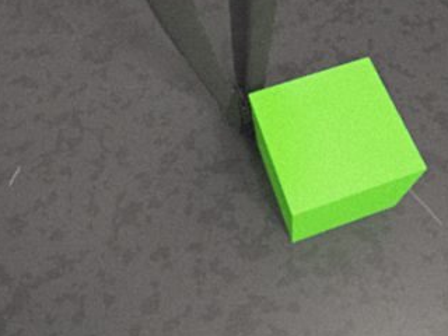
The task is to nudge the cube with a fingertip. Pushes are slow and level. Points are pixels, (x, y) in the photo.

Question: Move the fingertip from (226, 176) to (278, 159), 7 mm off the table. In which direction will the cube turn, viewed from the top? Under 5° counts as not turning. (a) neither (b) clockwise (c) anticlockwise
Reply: b
